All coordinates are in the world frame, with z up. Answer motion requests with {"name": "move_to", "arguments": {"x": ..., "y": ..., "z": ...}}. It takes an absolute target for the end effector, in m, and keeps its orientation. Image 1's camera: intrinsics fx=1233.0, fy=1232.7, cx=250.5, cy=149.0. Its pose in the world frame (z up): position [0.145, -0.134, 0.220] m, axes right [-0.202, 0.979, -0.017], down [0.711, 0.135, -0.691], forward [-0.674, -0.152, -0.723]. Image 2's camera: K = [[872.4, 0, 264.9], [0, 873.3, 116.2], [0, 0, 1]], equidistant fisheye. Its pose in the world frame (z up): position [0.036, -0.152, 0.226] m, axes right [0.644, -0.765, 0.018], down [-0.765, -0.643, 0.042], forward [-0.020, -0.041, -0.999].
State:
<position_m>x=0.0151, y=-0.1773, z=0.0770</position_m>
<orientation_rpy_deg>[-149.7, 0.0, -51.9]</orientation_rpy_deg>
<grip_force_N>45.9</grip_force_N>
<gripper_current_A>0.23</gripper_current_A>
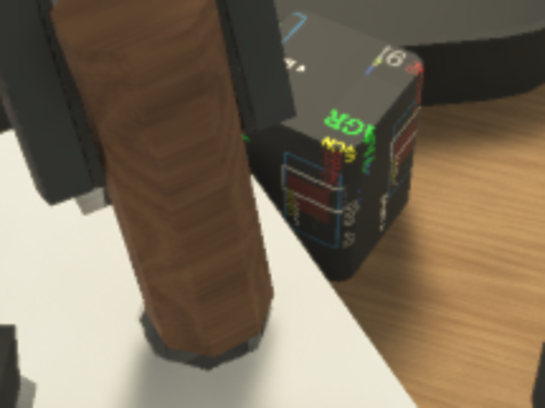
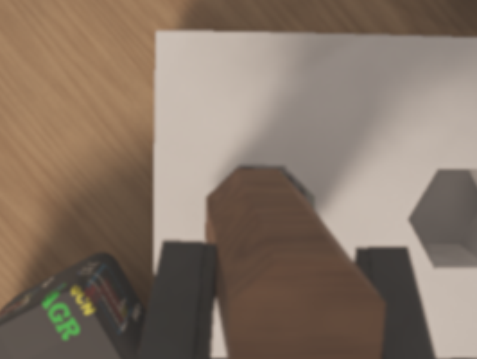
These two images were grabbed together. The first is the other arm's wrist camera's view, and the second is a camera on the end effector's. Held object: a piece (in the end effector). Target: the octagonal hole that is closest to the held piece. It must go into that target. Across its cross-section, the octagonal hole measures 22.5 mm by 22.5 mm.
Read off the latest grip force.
45.9 N

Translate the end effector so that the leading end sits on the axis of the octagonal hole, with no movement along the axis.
{"name": "move_to", "arguments": {"x": 0.0156, "y": -0.1785, "z": 0.0770}}
